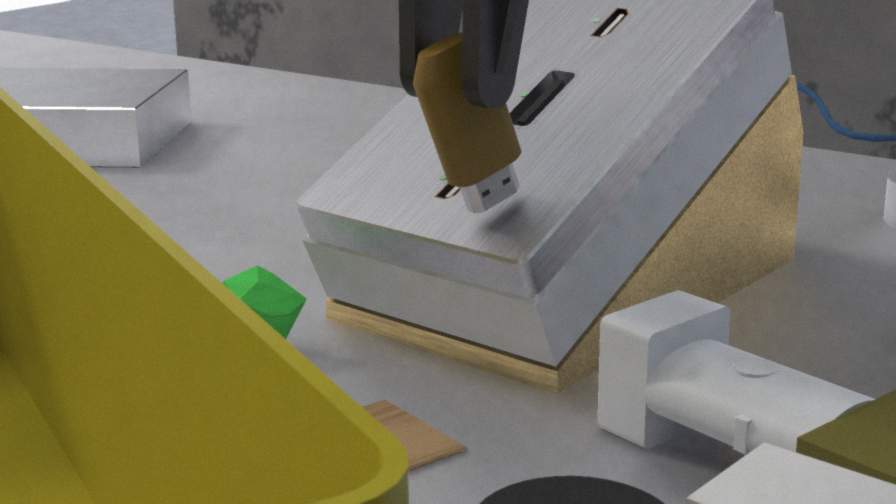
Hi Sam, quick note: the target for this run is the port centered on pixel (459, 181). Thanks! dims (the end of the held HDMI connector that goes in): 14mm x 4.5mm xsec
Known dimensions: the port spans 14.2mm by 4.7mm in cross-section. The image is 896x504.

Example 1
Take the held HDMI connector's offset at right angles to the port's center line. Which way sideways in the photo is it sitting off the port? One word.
right
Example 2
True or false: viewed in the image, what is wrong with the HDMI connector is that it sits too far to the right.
True
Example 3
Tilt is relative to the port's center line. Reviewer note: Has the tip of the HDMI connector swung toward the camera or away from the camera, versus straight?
The tip has swung 8.9° toward the camera.
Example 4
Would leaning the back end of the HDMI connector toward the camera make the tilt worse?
No
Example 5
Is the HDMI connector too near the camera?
Yes
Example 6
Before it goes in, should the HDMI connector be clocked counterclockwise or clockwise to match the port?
counterclockwise
